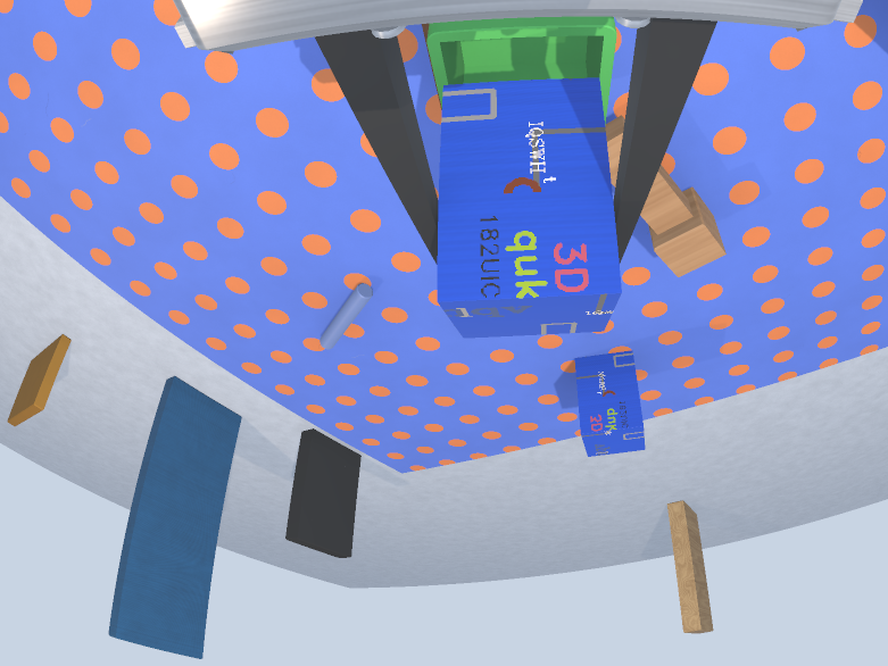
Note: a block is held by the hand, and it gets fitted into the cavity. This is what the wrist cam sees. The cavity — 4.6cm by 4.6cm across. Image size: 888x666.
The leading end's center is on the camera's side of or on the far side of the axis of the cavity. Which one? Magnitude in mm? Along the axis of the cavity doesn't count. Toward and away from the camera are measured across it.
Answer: 4.8 mm to the far side
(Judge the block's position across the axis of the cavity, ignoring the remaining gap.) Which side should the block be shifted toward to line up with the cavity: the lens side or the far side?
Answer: the lens side
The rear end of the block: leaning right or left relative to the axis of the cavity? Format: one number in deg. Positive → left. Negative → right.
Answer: -0.7
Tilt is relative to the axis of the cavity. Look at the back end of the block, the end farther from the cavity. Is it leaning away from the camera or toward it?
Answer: Away
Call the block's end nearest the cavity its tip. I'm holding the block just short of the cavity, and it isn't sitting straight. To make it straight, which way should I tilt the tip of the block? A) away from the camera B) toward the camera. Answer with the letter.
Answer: A
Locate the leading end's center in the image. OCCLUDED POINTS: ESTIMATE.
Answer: [523, 122]
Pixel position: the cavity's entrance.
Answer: [524, 91]
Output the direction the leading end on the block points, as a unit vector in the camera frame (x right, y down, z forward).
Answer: [-0.06, -0.96, 0.28]
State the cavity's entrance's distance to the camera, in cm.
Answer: 17.9 cm
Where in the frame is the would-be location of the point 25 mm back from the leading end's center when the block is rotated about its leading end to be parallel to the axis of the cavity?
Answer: [525, 189]
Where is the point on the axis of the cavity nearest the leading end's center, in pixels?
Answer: [524, 112]
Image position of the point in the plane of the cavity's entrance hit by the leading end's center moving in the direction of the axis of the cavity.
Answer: [523, 101]
